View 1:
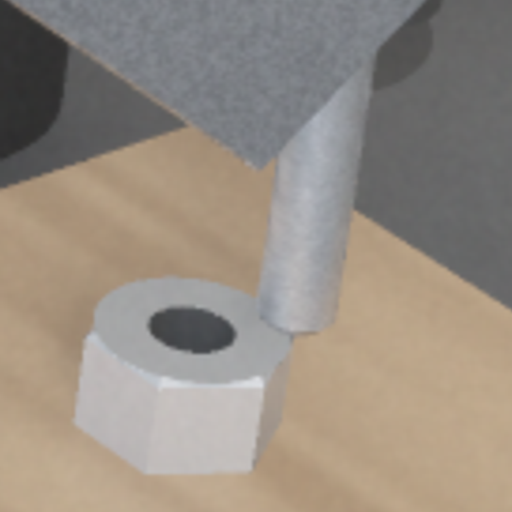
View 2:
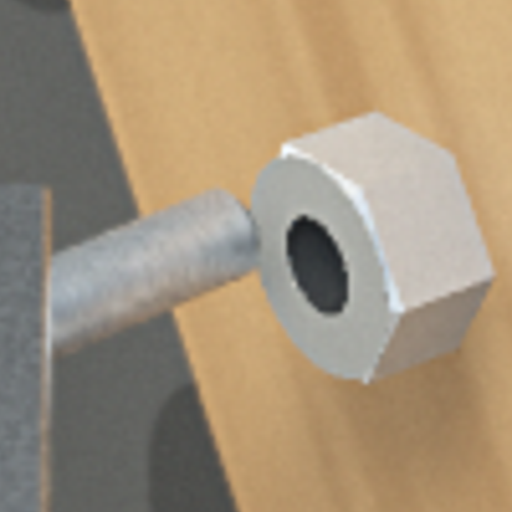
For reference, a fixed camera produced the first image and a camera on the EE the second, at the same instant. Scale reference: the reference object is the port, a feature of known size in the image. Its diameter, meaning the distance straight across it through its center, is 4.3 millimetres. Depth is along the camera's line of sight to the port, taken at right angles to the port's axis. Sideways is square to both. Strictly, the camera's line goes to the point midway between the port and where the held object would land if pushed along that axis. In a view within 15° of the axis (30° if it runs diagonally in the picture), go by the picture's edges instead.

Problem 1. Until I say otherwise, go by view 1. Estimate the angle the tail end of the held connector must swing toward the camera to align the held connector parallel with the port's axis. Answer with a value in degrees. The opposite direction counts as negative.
3
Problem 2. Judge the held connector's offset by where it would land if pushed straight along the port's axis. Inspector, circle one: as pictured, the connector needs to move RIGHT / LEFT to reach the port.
Left
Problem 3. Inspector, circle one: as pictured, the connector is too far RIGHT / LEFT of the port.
Right
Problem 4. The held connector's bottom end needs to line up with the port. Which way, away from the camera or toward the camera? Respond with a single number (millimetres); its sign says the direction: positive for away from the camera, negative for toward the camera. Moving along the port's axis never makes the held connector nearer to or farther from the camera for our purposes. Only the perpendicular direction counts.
-1.9
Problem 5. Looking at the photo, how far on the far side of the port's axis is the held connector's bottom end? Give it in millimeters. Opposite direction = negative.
1.9
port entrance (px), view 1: (191, 330)
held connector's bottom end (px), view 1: (294, 322)
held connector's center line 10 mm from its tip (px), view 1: (321, 139)
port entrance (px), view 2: (318, 265)
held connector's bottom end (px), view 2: (240, 227)
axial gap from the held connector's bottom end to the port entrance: 0.2 mm
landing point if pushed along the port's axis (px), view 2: (245, 225)
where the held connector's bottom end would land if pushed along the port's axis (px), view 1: (294, 326)
